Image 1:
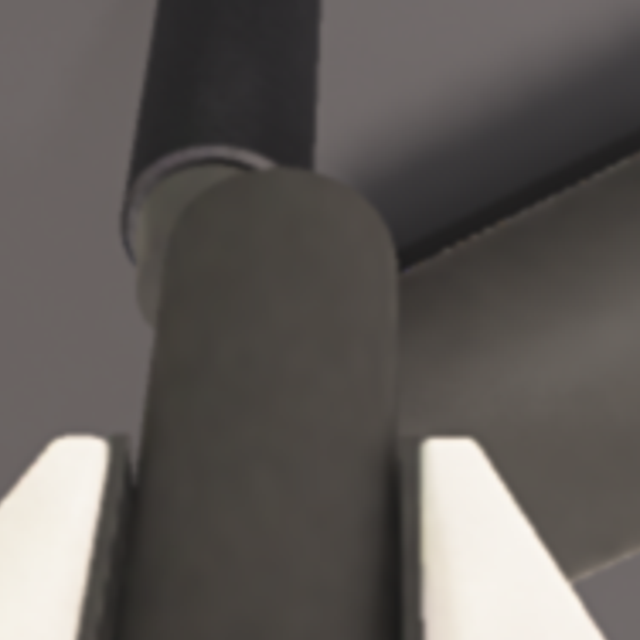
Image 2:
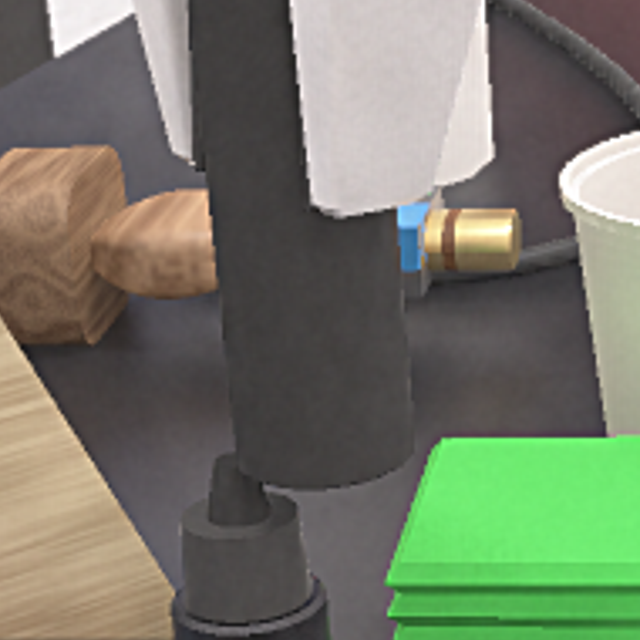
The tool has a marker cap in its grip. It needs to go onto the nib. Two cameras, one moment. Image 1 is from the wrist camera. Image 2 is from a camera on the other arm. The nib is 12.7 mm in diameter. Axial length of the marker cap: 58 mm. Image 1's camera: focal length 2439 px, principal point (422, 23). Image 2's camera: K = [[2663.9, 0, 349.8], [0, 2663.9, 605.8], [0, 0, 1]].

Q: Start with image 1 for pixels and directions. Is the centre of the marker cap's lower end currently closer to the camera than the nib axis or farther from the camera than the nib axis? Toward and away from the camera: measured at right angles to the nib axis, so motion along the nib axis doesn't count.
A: closer
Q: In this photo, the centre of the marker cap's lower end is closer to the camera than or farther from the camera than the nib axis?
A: closer
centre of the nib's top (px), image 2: (233, 459)
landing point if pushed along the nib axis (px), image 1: (280, 261)
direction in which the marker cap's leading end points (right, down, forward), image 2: [0.08, 0.90, 0.44]
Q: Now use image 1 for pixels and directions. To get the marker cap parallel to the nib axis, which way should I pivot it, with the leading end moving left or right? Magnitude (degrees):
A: 0 deg
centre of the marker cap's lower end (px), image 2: (325, 454)
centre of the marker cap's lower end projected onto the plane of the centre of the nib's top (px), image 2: (325, 456)
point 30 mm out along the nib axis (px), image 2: (200, 155)
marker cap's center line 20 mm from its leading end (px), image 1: (270, 432)
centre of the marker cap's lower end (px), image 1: (280, 263)
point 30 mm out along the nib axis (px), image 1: (176, 611)
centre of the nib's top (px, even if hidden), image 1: (205, 336)
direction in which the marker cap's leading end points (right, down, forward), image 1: [-0.02, -0.48, 0.88]
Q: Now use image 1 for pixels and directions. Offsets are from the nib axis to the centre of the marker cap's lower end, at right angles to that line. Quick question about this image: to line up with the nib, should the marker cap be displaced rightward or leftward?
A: It should be displaced leftward.
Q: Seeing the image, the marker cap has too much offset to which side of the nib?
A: The right
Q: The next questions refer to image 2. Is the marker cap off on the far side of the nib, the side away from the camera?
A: No
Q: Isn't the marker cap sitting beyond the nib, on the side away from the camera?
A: No
